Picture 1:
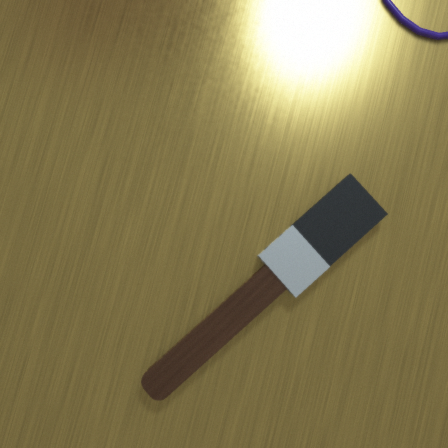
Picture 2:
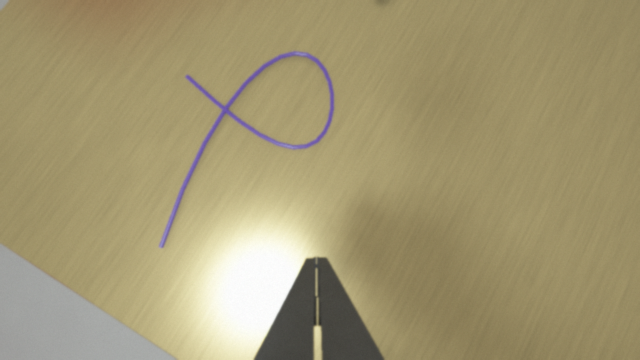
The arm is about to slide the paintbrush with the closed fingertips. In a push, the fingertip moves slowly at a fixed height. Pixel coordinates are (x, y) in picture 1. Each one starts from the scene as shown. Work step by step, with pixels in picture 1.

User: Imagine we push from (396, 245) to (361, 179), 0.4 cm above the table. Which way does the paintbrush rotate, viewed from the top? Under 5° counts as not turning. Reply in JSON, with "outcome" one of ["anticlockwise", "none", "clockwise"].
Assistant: Center of mass: (272, 279)
Looking along the push, its line passes 7.4 cm right of the center of mass.
Pushing on the right turns it counterclockwise.
Answer: {"outcome": "anticlockwise"}

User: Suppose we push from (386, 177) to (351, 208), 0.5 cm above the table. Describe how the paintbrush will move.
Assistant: Center of mass: (272, 279)
The line of the push goes through the center of mass.
That leaves almost no lever to turn it.
Answer: It slides along with almost no turn.
